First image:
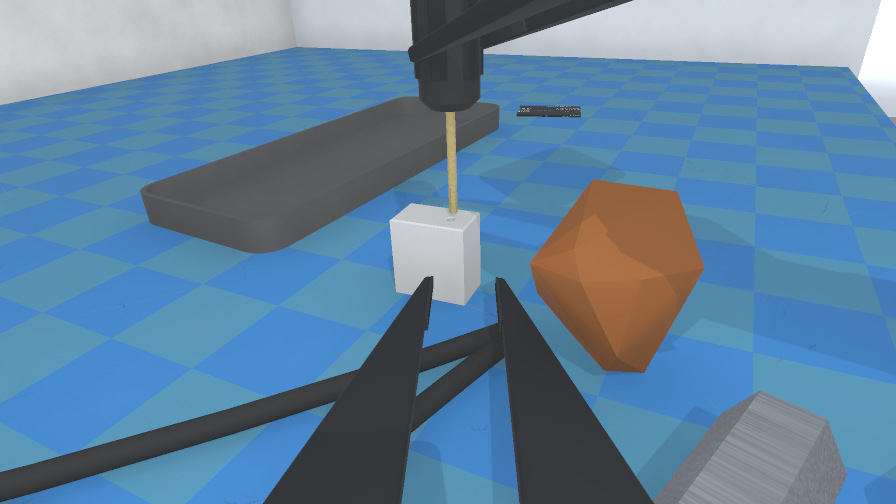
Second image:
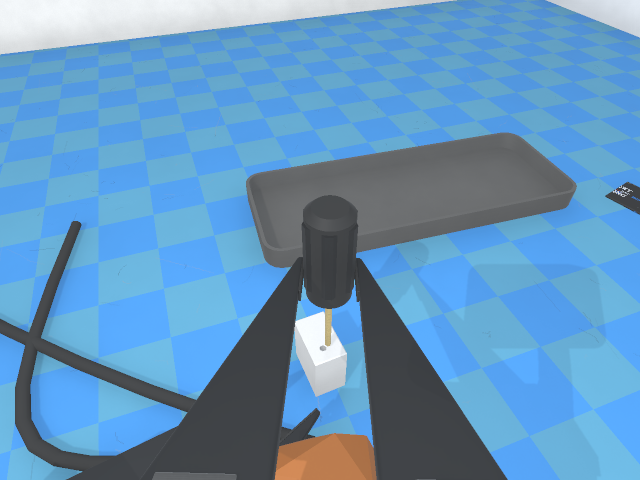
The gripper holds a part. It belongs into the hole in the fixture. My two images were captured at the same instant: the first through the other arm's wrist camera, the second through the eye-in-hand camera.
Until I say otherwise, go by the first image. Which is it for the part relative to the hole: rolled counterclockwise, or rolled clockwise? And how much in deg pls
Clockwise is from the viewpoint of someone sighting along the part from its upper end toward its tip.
Can't tell exactly from this view: somewhere between 14° clockwise and 26° counterclockwise. I'd look again from closer, or from another side.
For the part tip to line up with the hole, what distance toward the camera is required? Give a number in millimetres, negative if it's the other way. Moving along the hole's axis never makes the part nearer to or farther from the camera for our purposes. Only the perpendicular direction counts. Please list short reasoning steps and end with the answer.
The first image: tip at [453, 212], hole at [451, 219]
The second image: tip at [328, 344], hole at [323, 348]
Let g be the gap along the axis, d the offset away from the first image's camera, and s the offset to the right in the first image
s ≈ 0.9 mm
In the first image it looks 2.5 mm out along the axis: 0.91 g + 0.41 d = 2.5
In the second image it looks 2.5 mm across the axis (right is positive): 0.68 d + 0.74 s = 2.5
Solving: g = 1.5 mm, d = 2.7 mm
Answer: +2.7
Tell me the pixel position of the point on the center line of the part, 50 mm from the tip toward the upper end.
[448, 68]
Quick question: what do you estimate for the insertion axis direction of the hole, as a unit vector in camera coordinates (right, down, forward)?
[0.03, 0.88, 0.47]
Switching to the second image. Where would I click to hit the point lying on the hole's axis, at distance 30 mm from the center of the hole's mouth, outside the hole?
[323, 310]
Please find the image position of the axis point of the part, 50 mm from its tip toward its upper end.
[329, 276]
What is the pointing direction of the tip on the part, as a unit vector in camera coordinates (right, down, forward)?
[0.00, 0.73, 0.68]
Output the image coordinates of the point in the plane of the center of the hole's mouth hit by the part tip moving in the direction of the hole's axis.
[328, 345]
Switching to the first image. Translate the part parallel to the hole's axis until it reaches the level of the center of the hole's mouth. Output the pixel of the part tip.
[453, 216]
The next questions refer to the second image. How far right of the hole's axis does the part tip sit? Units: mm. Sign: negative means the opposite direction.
+2.4
